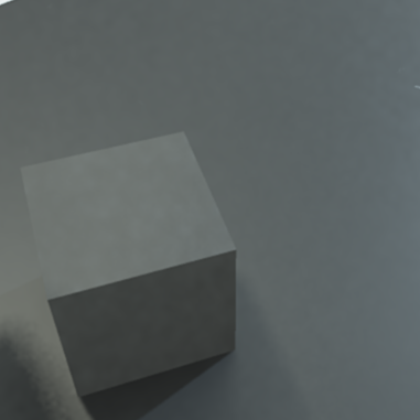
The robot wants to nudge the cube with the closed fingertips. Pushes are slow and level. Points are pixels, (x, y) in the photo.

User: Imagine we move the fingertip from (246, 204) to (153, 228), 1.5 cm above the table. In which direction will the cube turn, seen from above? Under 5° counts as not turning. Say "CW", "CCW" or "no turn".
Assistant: CCW
